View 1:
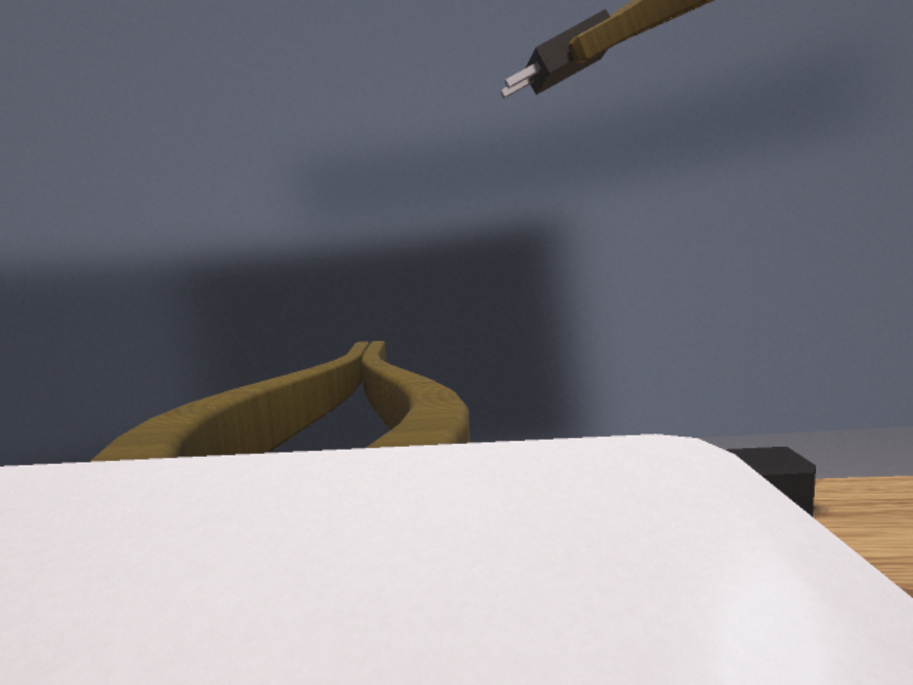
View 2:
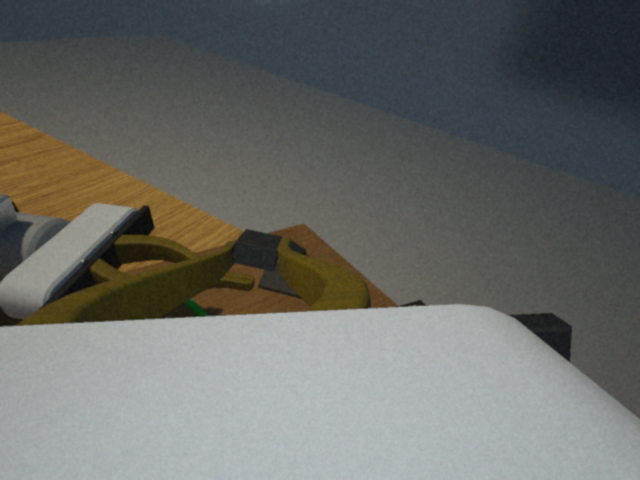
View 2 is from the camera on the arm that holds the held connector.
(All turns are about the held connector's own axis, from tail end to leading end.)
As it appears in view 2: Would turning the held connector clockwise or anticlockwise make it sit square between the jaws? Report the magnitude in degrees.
Anticlockwise, 15.7°
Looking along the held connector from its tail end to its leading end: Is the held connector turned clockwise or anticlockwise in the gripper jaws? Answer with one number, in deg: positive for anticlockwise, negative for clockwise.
-15.7
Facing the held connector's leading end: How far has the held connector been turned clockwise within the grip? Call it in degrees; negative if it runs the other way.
-15.7
